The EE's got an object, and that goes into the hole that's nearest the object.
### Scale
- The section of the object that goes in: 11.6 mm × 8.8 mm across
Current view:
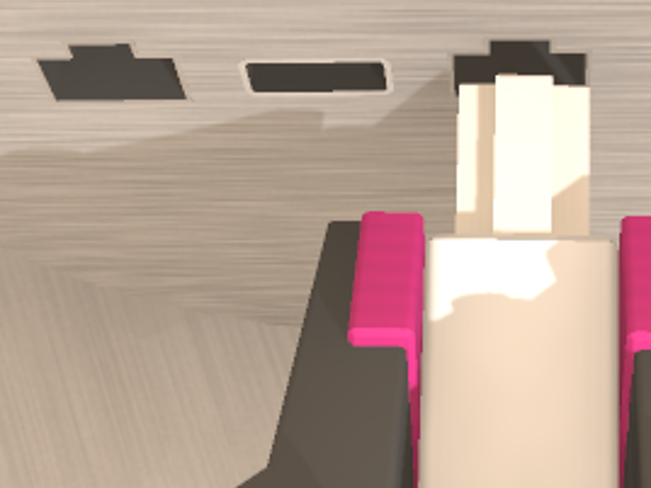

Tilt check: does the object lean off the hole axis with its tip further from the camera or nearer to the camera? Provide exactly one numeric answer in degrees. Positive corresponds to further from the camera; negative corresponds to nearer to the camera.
-10
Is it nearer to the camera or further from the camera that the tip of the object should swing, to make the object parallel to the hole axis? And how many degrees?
further, 10°
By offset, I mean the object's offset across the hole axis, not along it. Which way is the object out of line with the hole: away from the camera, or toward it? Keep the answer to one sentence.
It is out of line away from the camera.
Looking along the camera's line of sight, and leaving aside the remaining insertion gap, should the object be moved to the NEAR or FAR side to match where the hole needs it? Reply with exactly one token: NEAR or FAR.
NEAR
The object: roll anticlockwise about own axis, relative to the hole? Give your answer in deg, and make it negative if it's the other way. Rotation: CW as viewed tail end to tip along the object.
0
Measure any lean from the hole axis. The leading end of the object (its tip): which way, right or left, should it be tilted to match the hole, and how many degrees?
Left, 2°
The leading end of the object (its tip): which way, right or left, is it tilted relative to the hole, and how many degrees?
Right, 2°
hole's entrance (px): (519, 74)
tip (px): (524, 97)
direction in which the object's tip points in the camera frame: [0.01, -0.97, 0.23]
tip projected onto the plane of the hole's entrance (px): (523, 78)
